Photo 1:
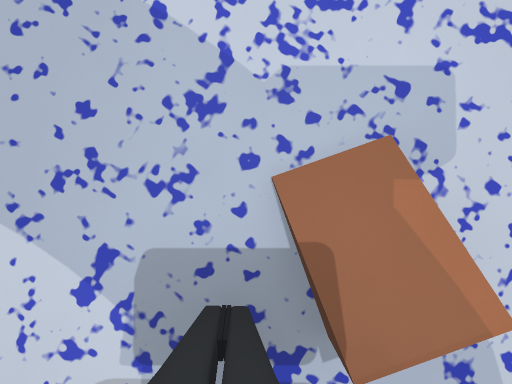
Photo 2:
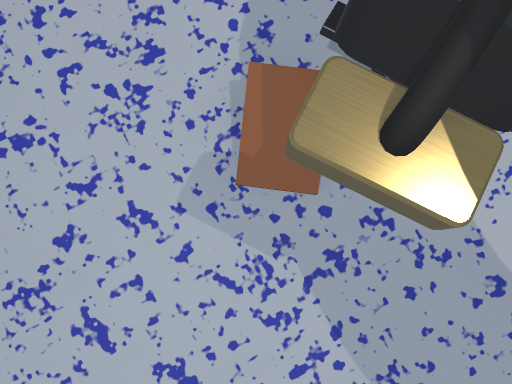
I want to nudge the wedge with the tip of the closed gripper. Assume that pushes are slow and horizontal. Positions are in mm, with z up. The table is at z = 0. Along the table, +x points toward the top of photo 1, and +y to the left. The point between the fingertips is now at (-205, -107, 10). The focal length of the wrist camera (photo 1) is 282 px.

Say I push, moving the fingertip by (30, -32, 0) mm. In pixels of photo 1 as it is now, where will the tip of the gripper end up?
(313, 233)

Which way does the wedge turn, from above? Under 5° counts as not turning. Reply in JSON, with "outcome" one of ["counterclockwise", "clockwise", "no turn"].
{"outcome": "clockwise"}
